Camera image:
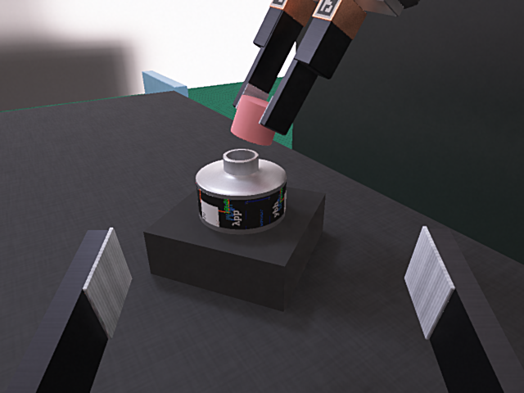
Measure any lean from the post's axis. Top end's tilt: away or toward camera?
away

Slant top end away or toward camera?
toward

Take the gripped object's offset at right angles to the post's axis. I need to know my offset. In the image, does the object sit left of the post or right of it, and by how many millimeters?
Right of it, 7.6 mm

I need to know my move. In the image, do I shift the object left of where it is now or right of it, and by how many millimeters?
Left of it, 7.6 mm

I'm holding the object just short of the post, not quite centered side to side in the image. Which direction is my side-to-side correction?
Leftward.

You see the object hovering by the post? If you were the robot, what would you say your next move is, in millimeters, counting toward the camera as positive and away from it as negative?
+4.7 mm

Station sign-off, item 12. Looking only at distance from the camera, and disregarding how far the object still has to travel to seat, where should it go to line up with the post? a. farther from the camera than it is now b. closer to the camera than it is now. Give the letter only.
b

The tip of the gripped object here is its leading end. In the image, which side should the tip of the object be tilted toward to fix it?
Right
